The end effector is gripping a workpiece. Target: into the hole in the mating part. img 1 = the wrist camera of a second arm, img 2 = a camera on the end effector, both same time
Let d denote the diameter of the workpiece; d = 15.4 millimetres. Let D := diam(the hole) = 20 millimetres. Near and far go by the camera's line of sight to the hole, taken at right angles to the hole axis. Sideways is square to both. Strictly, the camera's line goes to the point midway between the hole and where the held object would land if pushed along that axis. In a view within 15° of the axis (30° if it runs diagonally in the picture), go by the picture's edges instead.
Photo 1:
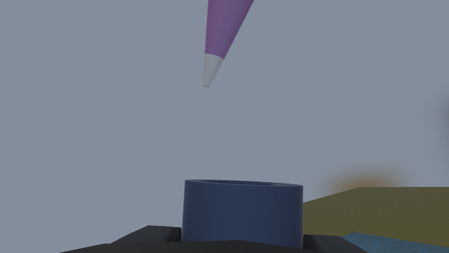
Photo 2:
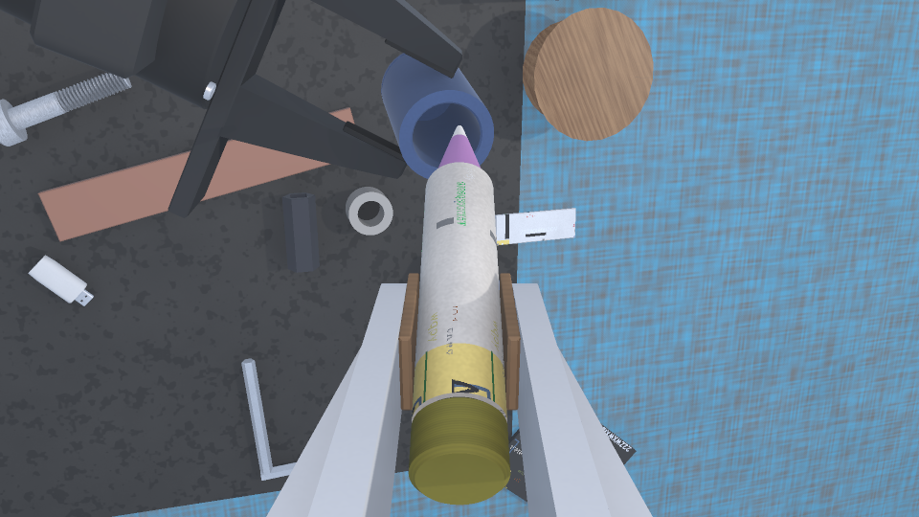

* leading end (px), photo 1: (206, 86)
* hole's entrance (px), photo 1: (243, 182)
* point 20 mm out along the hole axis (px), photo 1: (246, 100)
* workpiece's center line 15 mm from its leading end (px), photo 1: (223, 24)
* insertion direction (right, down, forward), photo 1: [-0.04, 0.99, -0.14]
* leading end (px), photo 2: (459, 128)
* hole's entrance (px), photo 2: (447, 137)
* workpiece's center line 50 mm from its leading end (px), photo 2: (459, 252)
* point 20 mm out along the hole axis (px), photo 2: (461, 165)
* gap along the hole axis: 21.9 mm
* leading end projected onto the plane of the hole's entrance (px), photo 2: (443, 99)
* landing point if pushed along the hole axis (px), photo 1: (201, 181)
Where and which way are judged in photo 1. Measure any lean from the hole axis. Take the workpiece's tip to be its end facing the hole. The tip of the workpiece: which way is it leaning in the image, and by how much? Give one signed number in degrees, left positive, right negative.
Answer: 13°
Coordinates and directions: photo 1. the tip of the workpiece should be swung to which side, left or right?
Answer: right
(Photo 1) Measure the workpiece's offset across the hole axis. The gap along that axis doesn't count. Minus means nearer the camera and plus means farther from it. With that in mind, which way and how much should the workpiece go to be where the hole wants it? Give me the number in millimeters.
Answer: +5.5 mm
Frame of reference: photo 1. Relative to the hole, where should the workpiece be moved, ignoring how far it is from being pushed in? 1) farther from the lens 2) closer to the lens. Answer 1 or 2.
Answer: 1
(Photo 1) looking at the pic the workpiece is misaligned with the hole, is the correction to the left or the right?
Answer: to the right
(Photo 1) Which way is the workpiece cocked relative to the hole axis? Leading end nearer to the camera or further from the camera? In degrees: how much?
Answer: further, 7 degrees
